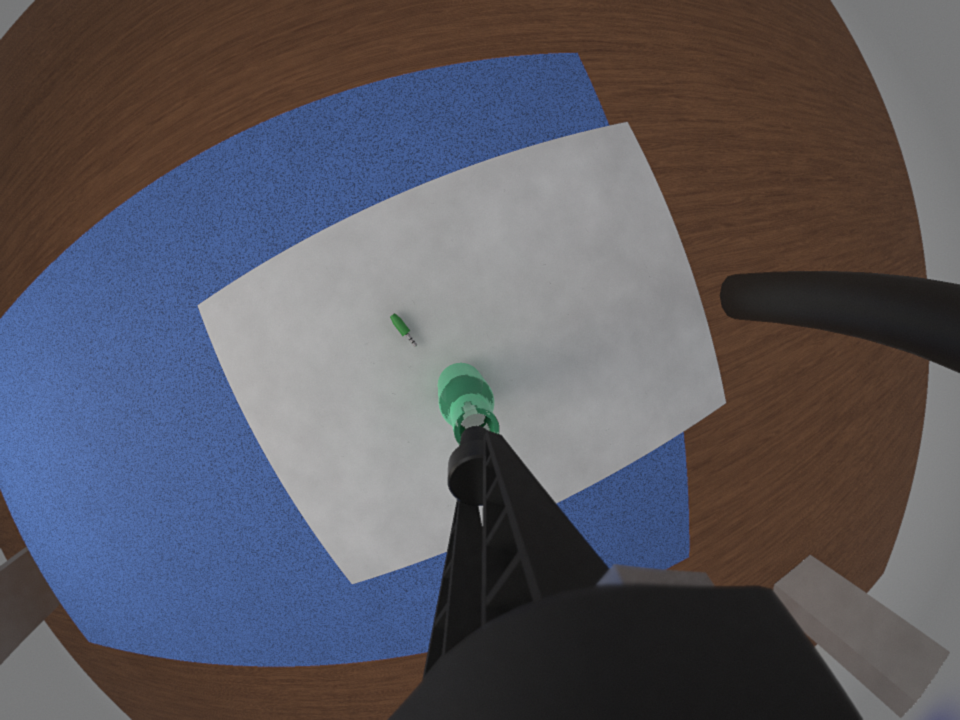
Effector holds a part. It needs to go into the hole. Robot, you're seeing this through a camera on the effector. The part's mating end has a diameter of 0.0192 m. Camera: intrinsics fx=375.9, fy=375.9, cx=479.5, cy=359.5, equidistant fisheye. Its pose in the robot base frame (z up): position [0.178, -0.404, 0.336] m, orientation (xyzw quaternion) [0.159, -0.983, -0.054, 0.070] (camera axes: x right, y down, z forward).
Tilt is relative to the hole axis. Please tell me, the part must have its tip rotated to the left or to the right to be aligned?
To the left.

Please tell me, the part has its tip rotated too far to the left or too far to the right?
Too far to the right.

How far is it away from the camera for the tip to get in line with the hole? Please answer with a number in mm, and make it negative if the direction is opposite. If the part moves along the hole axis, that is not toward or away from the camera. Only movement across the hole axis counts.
4.7

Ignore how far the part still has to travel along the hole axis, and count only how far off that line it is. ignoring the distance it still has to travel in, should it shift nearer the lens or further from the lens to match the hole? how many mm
further from the lens, 4.7 mm

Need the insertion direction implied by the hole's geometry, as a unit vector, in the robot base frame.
[0.00, 0.00, -1.00]

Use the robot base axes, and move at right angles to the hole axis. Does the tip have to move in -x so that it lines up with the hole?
Yes

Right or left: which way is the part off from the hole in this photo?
It's off to the left.

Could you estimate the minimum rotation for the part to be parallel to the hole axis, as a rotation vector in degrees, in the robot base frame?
[11, 0, 0]

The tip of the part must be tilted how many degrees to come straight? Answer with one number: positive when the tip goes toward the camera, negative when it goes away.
-8°

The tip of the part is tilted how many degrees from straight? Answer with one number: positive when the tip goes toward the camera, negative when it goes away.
+8°

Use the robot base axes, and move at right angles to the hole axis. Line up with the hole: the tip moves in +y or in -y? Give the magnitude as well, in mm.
+y, 2.6 mm

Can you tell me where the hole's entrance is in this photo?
(476, 430)

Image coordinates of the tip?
(475, 438)

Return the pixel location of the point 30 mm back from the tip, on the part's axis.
(478, 472)

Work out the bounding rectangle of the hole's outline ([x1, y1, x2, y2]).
[459, 413, 494, 446]

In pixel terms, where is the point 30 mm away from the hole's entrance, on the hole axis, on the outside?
(483, 449)

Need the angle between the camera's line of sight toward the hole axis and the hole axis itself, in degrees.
19°

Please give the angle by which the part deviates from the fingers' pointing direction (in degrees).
0°

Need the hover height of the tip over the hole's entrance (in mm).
24.8 mm

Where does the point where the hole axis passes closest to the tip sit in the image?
(482, 445)

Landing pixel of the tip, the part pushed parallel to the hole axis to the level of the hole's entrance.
(470, 424)
